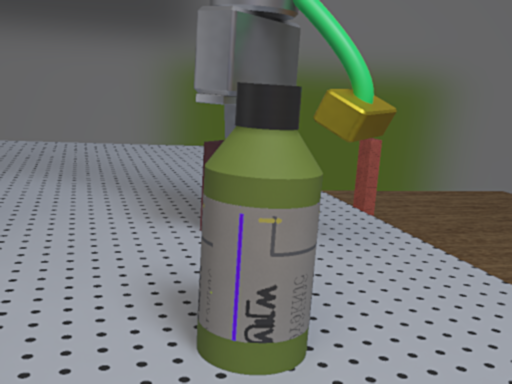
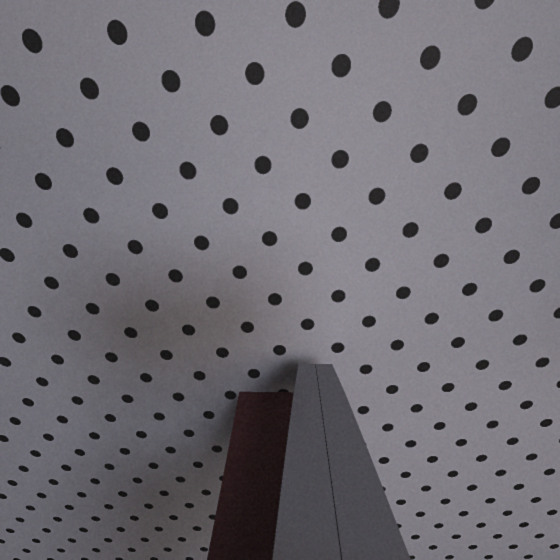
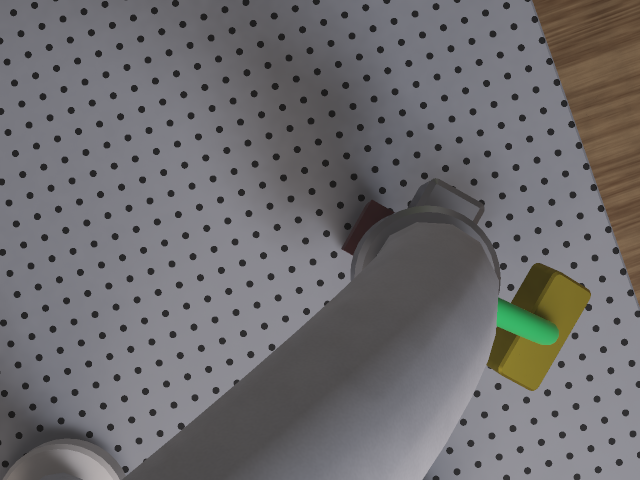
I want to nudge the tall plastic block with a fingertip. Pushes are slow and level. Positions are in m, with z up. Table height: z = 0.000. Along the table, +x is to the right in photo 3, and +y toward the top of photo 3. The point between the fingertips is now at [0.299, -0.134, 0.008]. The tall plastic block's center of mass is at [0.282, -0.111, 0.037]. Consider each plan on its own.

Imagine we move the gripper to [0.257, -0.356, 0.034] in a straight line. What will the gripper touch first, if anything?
The bottle

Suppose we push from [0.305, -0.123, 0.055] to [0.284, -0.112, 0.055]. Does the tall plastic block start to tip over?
Yes

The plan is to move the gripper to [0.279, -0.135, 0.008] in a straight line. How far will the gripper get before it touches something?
About 0.008 m

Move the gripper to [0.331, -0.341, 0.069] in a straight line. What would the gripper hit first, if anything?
The bottle
